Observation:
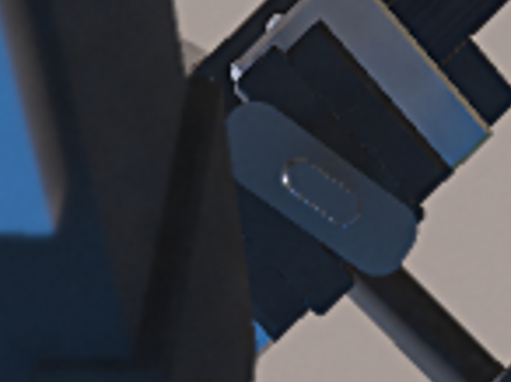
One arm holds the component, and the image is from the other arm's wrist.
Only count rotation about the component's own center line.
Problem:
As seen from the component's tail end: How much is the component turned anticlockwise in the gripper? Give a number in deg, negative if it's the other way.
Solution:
-11
